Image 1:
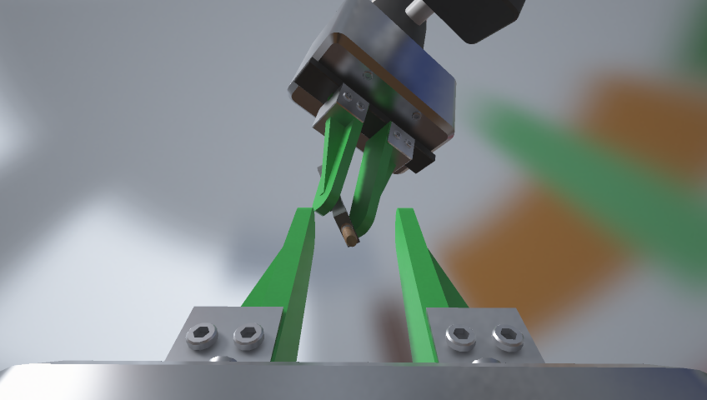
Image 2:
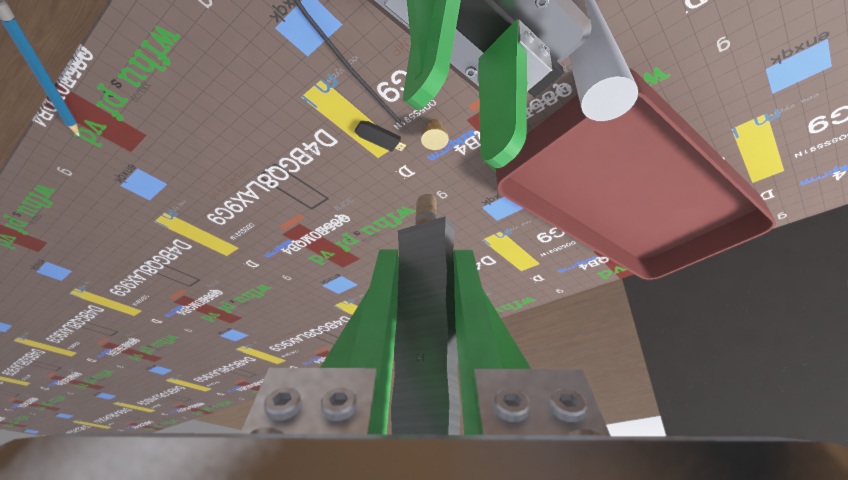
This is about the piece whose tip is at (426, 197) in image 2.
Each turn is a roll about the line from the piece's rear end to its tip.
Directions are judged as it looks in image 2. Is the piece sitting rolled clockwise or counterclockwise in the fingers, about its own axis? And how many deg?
30.0° counterclockwise
